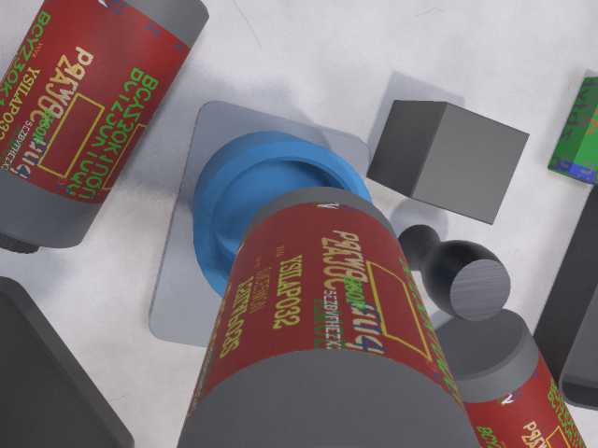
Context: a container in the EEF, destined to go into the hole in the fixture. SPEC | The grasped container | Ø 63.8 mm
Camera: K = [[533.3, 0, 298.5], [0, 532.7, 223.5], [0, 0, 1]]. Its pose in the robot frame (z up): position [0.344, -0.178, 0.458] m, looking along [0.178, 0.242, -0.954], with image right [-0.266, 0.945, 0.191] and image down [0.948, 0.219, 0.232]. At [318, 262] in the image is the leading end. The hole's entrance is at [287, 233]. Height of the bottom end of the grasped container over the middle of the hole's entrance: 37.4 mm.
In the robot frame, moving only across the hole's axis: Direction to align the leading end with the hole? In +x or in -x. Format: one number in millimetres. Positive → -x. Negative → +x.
0
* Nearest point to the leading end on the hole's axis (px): [303, 257]
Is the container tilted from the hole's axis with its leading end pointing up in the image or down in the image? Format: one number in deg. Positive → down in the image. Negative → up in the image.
-8
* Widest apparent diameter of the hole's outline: 146 px
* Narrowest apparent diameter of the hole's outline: 138 px
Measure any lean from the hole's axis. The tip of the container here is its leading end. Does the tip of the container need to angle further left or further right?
Further left
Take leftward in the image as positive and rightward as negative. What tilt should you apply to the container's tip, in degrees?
12°
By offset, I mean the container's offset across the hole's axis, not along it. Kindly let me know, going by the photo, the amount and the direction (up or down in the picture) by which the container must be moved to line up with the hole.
Up, 2 mm
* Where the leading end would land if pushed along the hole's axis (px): [300, 237]
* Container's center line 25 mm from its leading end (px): [319, 292]
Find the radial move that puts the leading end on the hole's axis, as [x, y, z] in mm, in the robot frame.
[-0.4, -6.4, 0.0]
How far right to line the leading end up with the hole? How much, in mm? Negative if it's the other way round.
-6
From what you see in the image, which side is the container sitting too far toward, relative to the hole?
The right
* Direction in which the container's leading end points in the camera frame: [0.02, -0.36, 0.93]
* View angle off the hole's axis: 18 degrees
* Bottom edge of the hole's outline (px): [287, 302]
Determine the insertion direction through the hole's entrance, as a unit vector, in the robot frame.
[0.00, 0.00, -1.00]
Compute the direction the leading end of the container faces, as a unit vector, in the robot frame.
[-0.18, 0.16, -0.97]
